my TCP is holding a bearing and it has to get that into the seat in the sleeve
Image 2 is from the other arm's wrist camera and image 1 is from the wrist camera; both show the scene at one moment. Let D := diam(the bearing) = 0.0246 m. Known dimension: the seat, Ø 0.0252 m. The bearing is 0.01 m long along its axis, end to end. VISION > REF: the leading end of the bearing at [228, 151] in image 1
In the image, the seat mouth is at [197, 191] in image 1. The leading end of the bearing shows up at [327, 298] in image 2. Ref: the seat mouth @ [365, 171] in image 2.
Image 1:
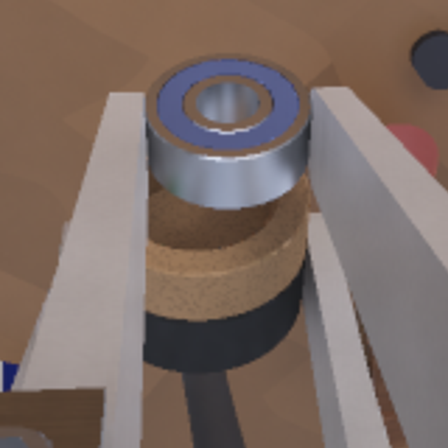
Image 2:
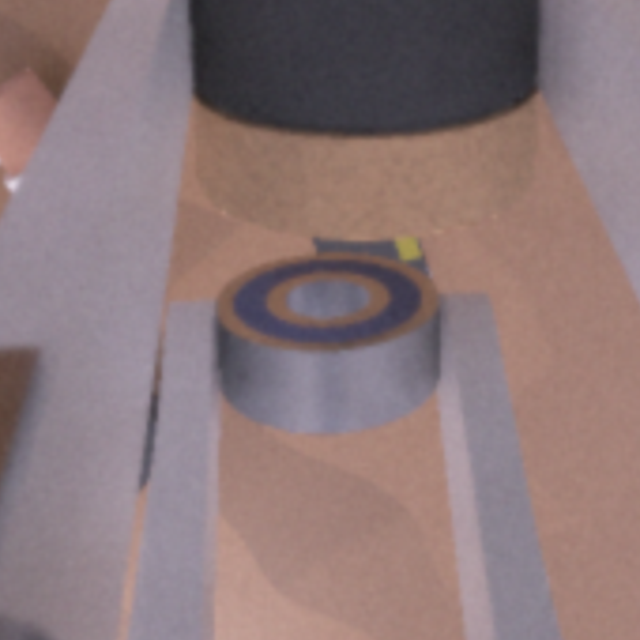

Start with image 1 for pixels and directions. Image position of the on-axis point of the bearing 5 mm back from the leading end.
[228, 126]
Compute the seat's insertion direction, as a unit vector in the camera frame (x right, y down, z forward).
[0.00, 0.73, 0.69]
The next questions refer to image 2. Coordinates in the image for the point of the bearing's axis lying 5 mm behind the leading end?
[329, 339]
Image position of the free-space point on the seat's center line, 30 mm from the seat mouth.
[367, 409]
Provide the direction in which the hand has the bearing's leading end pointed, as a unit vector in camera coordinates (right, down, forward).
[-0.02, -0.96, -0.28]
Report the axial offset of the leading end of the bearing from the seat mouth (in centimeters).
1.28
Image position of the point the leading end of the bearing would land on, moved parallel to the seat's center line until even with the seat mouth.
[325, 190]
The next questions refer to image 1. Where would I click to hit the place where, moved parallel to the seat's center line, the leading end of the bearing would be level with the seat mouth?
[227, 211]
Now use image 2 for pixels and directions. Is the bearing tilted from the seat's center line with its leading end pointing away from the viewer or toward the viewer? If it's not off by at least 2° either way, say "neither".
neither
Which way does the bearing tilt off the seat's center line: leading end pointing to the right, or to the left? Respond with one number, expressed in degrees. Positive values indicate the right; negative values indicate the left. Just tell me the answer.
-1
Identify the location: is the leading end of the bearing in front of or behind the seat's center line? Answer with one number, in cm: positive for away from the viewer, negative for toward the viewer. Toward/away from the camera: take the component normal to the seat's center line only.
-0.53
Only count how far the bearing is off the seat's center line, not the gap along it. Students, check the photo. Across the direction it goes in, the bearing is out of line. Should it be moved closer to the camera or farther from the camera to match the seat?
Farther
